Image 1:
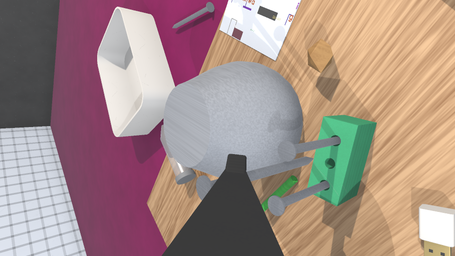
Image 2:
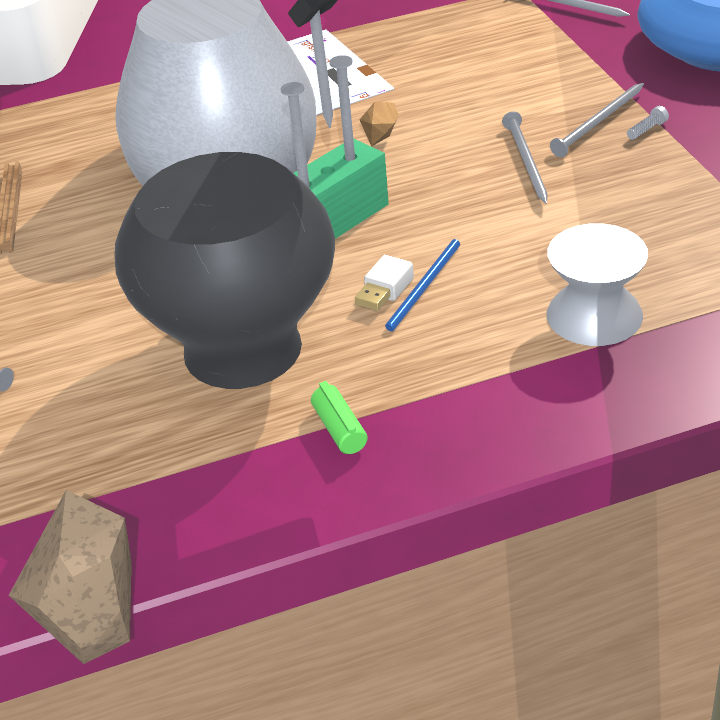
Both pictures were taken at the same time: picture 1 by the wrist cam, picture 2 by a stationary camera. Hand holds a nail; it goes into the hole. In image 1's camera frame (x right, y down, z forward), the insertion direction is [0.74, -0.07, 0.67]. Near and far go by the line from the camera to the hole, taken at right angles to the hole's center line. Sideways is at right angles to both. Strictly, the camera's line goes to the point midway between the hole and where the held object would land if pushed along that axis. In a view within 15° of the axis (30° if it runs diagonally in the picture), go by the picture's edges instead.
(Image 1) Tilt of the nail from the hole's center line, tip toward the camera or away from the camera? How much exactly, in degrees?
Toward, 1°
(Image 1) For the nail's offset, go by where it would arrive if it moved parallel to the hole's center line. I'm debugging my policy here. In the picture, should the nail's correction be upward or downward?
Downward
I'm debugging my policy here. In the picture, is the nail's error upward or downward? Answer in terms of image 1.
Upward
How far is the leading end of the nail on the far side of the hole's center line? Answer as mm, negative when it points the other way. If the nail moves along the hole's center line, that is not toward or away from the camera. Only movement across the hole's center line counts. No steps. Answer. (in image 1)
-2.1
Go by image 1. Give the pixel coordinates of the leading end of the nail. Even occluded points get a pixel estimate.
[313, 158]
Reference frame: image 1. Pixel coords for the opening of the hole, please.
[329, 163]
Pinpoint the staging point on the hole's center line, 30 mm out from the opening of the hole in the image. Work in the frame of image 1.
[304, 171]
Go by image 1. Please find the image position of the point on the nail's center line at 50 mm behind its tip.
[254, 174]
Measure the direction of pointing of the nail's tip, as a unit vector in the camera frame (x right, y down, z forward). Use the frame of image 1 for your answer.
[0.76, -0.08, 0.65]
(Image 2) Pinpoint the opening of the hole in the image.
[327, 170]
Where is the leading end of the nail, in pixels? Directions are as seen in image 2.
[329, 128]
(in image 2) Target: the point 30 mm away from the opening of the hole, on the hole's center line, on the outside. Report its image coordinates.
[321, 116]
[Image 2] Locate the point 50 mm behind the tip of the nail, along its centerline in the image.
[316, 32]
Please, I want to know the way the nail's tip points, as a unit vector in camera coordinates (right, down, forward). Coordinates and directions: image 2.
[0.10, 0.75, 0.65]
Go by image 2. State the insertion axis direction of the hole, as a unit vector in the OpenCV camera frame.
[0.07, 0.75, 0.65]
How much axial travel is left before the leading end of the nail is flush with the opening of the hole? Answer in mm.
20.3 mm
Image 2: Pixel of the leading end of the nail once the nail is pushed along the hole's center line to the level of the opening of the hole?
[333, 164]
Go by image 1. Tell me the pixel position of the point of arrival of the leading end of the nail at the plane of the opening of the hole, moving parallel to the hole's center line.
[329, 154]
